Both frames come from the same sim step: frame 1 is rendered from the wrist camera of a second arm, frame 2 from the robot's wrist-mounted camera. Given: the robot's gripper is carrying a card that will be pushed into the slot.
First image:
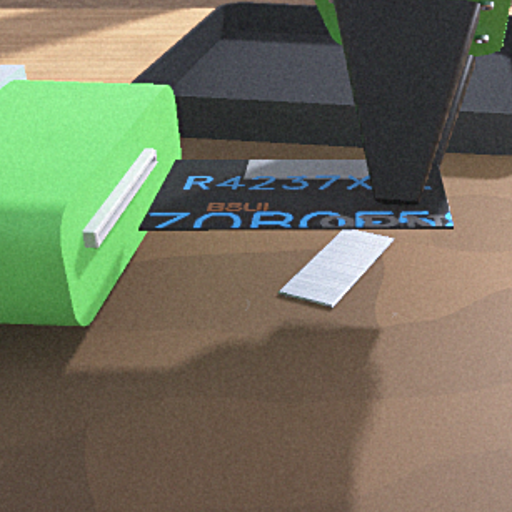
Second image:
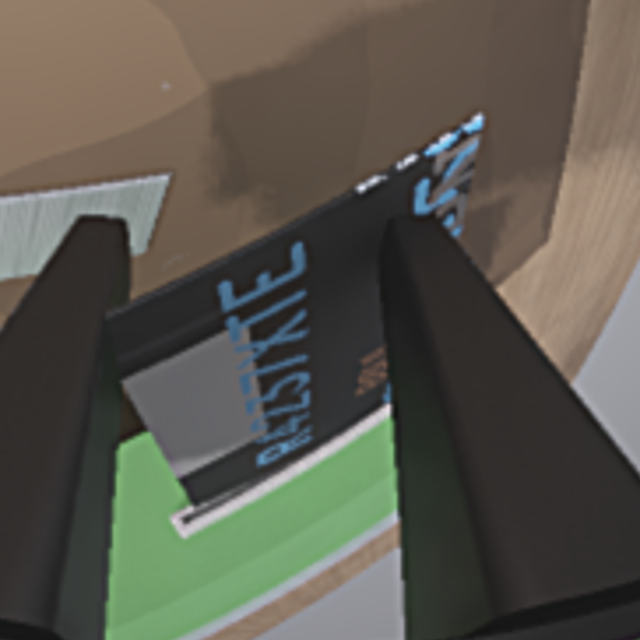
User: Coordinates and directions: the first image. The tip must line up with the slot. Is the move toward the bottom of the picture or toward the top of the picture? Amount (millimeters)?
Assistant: 1.0 mm down
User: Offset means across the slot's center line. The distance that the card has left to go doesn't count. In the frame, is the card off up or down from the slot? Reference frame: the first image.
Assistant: up
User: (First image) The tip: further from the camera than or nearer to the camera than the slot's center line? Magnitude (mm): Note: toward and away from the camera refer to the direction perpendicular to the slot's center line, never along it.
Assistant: 2.9 mm nearer
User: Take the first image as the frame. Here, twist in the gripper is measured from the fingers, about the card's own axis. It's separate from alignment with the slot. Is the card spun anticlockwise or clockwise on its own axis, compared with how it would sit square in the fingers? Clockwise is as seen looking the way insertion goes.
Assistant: Anticlockwise
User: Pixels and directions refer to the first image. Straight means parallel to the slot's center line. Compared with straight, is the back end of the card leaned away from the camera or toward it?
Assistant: Away from the camera
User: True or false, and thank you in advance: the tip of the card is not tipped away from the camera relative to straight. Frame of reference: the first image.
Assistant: True
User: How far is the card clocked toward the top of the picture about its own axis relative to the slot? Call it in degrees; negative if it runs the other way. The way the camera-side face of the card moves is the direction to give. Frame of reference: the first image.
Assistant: 3.6
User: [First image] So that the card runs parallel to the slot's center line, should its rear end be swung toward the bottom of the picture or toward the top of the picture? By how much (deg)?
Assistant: 2.2° down
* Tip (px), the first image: (158, 192)
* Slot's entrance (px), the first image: (129, 194)
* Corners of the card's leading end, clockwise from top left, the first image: (174, 161), (174, 163), (139, 228), (139, 225)
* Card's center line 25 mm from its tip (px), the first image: (242, 191)
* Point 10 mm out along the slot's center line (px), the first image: (162, 195)
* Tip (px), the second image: (313, 445)
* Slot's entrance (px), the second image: (296, 458)
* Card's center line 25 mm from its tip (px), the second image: (312, 404)
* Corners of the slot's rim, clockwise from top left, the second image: (181, 516), (394, 390), (400, 396), (186, 524)
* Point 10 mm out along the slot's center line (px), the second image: (298, 442)
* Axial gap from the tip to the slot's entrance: 9.5 mm
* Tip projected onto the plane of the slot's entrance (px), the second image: (310, 460)
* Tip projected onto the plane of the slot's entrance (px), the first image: (126, 190)
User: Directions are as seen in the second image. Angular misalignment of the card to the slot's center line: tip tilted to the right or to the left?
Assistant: Right
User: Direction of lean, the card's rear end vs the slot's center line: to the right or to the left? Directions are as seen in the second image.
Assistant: Left
